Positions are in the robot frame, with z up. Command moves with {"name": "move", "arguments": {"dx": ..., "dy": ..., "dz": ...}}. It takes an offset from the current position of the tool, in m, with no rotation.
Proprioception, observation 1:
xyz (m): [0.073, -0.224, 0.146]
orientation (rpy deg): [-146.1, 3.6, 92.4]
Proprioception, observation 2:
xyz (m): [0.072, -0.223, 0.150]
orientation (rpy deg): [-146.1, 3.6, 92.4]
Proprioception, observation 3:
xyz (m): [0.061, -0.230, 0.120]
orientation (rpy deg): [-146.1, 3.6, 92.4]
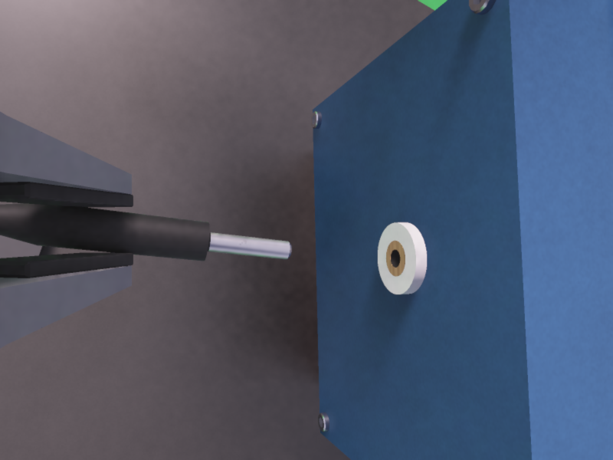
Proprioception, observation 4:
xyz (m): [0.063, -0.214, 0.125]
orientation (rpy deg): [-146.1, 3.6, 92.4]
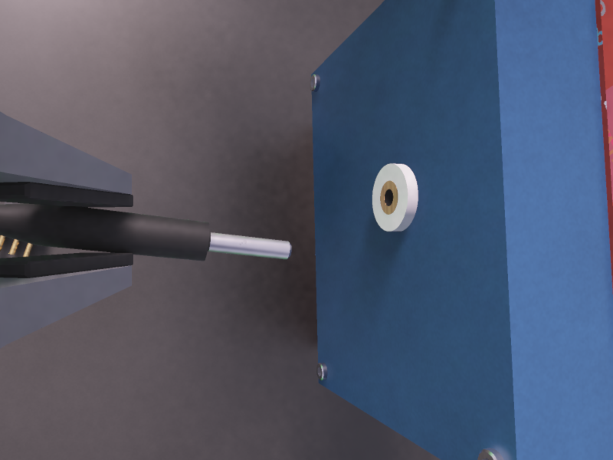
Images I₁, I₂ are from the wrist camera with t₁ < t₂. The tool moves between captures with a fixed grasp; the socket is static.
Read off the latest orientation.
[-146.1, 3.6, 92.4]
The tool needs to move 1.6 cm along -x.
{"name": "move", "arguments": {"dx": -0.016, "dy": 0.000, "dz": 0.000}}
